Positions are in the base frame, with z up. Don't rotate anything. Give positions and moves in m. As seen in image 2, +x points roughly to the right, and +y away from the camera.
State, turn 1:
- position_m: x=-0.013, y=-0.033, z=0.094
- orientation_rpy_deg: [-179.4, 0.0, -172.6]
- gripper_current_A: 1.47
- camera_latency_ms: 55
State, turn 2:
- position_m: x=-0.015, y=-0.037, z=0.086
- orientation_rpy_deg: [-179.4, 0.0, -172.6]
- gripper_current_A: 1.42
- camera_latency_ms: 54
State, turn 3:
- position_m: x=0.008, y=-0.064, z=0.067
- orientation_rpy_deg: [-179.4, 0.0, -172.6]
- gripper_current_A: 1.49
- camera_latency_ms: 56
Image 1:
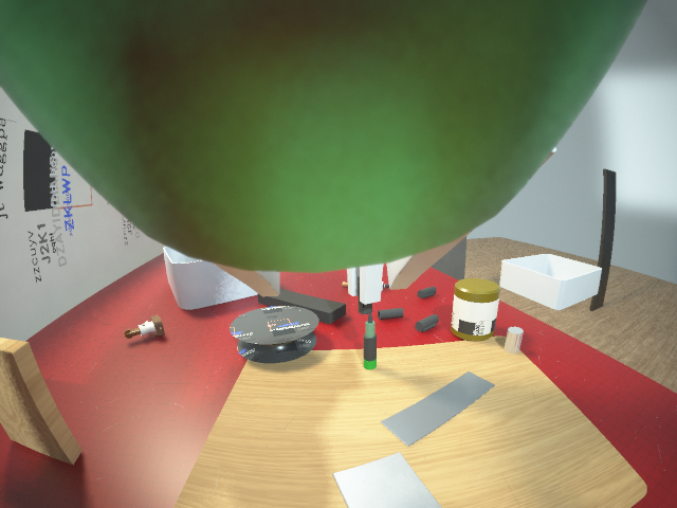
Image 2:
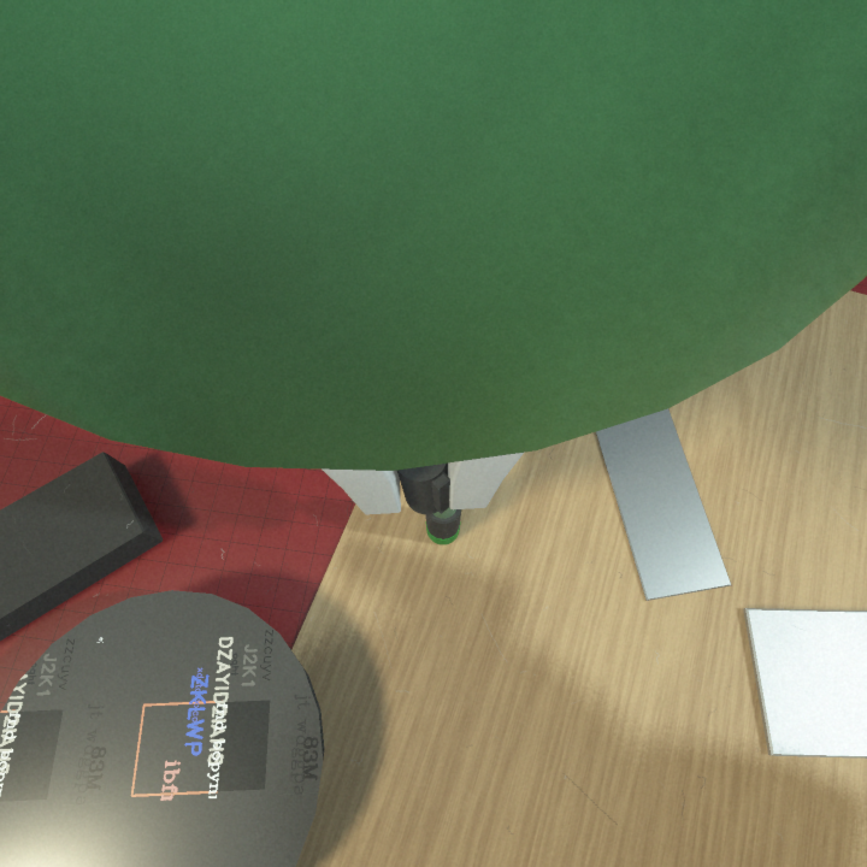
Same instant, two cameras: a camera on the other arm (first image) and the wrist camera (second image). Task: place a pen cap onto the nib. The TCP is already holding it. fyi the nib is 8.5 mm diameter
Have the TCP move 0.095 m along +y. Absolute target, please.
x=0.008, y=0.031, z=0.067

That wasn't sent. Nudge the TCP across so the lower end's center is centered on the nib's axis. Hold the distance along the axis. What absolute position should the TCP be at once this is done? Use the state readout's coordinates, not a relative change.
x=0.012, y=-0.061, z=0.067
